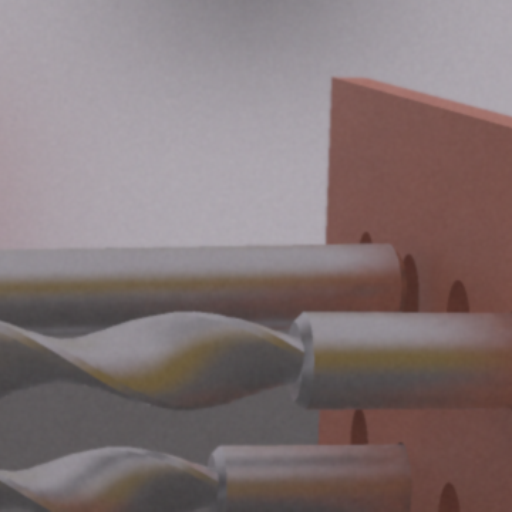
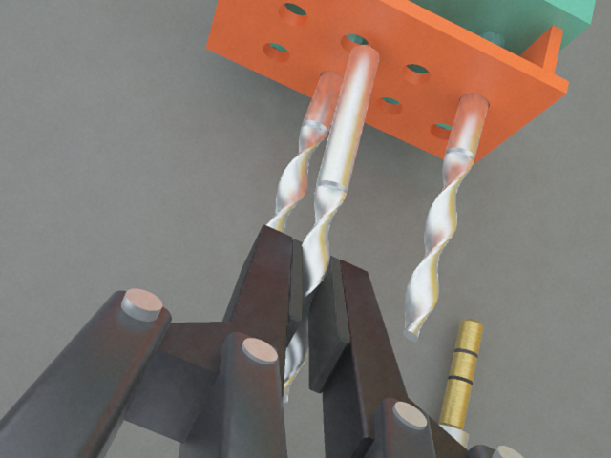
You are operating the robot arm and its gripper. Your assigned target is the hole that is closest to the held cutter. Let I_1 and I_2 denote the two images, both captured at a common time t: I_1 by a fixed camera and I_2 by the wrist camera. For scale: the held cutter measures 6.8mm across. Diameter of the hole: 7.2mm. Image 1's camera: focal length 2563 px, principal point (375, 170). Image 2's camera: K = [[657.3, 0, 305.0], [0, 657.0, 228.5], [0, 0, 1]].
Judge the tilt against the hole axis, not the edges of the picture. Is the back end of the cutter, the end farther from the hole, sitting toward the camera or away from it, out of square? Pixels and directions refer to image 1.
Toward the camera

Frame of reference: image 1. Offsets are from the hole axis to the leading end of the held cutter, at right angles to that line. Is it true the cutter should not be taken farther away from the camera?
No

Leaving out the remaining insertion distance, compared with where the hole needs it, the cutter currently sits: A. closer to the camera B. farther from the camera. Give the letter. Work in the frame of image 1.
A

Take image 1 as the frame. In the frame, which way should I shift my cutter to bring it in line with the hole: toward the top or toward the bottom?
bottom

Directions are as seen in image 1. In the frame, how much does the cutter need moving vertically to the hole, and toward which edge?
1.0 mm, toward the bottom edge

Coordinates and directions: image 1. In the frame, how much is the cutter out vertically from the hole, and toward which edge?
1.0 mm, toward the top edge
